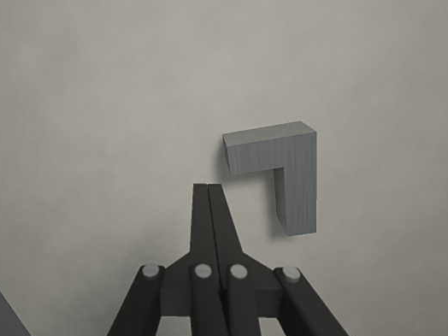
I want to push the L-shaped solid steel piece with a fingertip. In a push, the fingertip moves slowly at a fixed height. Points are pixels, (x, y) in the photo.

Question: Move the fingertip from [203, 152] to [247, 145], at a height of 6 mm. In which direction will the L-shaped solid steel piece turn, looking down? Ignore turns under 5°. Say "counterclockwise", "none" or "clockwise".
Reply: clockwise
